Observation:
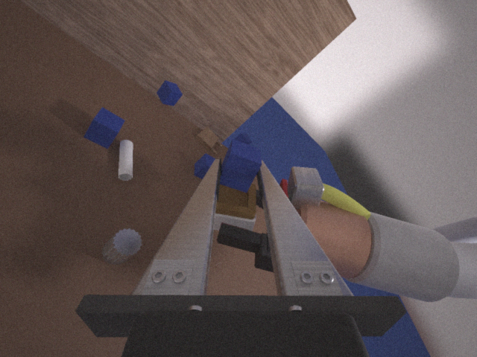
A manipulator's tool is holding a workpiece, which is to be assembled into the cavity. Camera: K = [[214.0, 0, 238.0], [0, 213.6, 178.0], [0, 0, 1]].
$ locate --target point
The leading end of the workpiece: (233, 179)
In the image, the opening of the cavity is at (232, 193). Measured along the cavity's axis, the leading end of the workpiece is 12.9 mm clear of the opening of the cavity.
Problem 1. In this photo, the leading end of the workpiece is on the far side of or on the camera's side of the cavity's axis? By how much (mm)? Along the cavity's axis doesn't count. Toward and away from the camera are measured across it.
far side, 2.5 mm

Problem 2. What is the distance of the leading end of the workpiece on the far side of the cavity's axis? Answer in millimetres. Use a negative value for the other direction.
2.5

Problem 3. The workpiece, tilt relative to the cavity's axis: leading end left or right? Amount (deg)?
left, 11 degrees

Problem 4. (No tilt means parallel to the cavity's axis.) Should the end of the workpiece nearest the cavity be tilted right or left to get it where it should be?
right
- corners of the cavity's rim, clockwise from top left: (218, 181), (248, 187), (248, 207), (213, 201)
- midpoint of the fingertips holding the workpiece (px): (238, 163)
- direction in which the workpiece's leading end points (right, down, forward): [-0.37, 0.76, 0.54]
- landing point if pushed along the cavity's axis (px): (230, 191)
